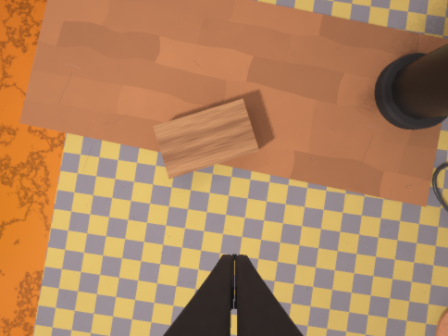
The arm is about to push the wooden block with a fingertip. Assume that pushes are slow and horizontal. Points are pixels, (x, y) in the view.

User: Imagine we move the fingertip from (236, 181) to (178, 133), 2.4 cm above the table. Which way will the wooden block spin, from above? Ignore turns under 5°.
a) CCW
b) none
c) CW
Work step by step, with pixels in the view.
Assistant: In the view, it goes mostly left.
The center of mass is at (207, 139).
The push's line passes below the center of mass.
Pushing left, below the center of mass, turns it clockwise.
Answer: c
